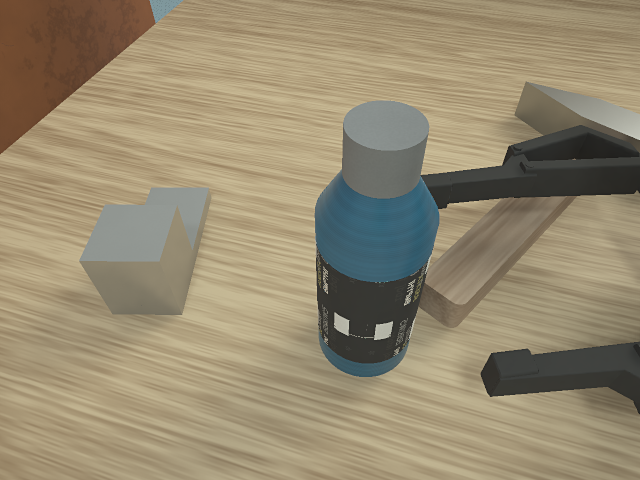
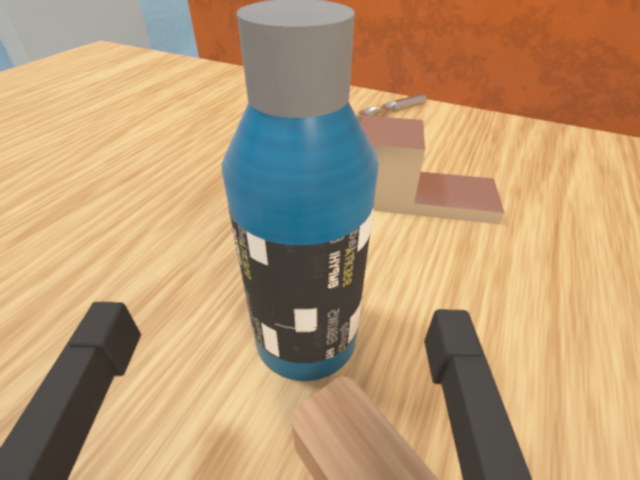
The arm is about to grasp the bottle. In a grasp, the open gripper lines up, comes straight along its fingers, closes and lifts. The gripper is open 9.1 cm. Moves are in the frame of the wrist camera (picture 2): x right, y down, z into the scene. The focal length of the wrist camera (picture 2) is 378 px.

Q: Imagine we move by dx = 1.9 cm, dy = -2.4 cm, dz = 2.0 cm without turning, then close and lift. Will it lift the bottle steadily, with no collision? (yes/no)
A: yes
